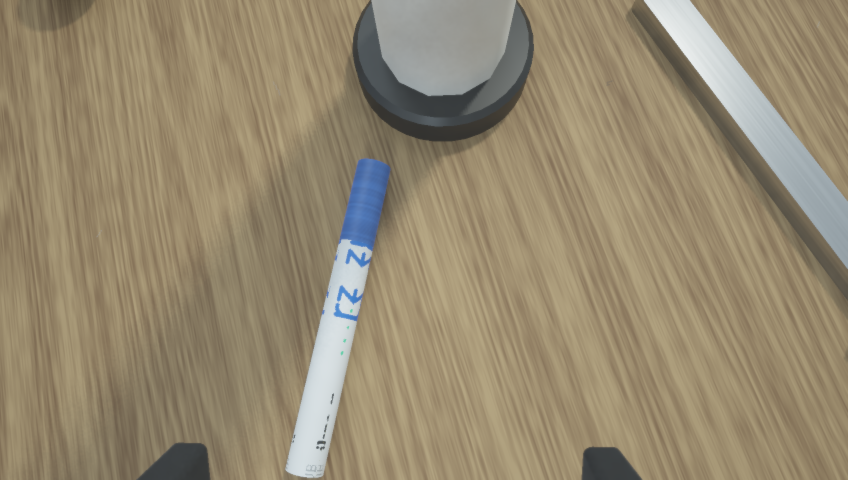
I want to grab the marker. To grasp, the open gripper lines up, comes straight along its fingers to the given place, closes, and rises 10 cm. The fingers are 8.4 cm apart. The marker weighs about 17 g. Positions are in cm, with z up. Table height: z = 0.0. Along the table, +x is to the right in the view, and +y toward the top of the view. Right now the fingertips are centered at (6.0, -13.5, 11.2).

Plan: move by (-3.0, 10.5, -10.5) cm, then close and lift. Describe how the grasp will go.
It's held firmly, and lifts cleanly.
